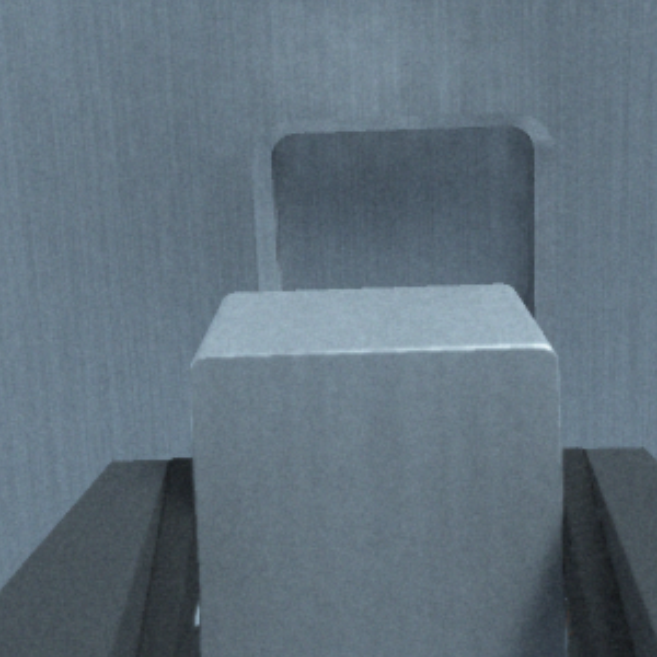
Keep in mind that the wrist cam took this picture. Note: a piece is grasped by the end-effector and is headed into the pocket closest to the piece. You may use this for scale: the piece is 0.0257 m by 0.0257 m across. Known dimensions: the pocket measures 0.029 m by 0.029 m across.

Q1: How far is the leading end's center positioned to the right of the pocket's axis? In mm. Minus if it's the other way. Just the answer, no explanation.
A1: -4.4
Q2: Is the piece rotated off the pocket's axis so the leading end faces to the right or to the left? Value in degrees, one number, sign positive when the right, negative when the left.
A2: -1
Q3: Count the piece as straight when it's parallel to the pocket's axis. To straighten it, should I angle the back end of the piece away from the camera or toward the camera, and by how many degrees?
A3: Away from the camera, 10 degrees
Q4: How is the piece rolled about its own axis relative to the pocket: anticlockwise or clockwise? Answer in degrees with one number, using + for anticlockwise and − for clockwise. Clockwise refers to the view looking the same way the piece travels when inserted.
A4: 0
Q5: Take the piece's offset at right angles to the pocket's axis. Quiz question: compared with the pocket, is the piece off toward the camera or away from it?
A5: Away from it
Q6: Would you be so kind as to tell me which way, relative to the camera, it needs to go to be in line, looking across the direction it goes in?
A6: Toward the camera
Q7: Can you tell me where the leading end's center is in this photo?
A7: (373, 434)
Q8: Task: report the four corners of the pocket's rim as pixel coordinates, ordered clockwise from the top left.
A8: (268, 138), (536, 129), (537, 377), (281, 384)
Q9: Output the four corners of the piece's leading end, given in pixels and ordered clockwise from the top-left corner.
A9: (219, 292), (516, 283), (526, 574), (232, 582)
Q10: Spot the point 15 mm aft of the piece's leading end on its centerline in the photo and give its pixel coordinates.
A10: (377, 499)
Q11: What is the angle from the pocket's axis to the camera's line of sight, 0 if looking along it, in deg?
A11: 21
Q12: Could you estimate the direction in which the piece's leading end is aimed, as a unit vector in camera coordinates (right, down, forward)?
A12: [0.03, -0.05, 1.00]
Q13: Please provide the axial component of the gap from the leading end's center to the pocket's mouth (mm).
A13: 30.6
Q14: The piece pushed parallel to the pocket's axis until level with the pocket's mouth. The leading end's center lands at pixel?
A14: (368, 299)
